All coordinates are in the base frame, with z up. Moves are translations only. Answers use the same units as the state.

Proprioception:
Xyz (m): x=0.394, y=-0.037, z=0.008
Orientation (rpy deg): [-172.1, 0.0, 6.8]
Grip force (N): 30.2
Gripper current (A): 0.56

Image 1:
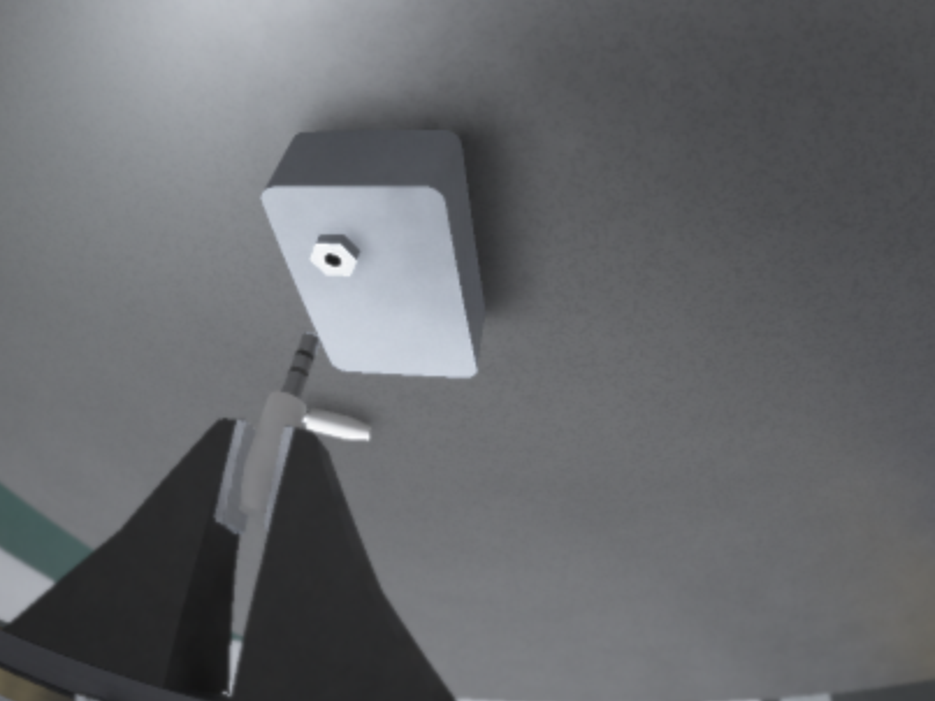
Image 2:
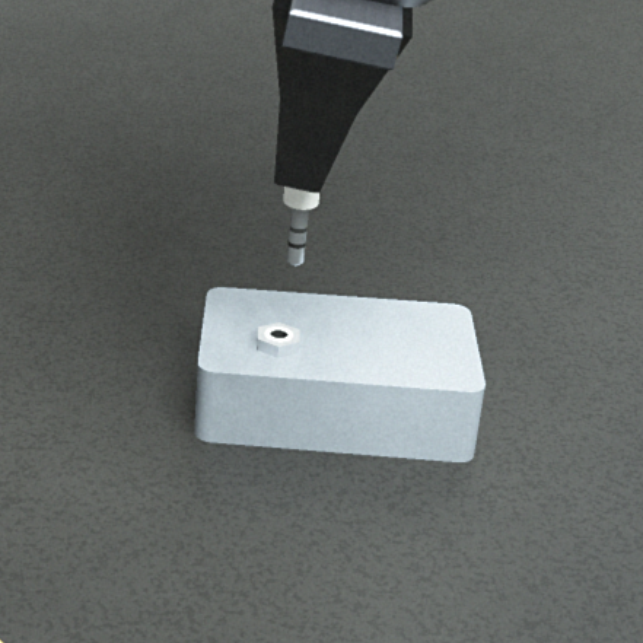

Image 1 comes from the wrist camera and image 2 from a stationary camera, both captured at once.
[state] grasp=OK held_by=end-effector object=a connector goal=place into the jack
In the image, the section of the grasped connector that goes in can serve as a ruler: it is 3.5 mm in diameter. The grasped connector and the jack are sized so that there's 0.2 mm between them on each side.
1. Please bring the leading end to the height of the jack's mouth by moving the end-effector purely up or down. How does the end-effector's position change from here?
x=0.000, y=0.000, z=-0.017

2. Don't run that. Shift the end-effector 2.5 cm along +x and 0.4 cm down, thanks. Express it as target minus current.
x=0.025, y=0.000, z=-0.004

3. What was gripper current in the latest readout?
0.56 A
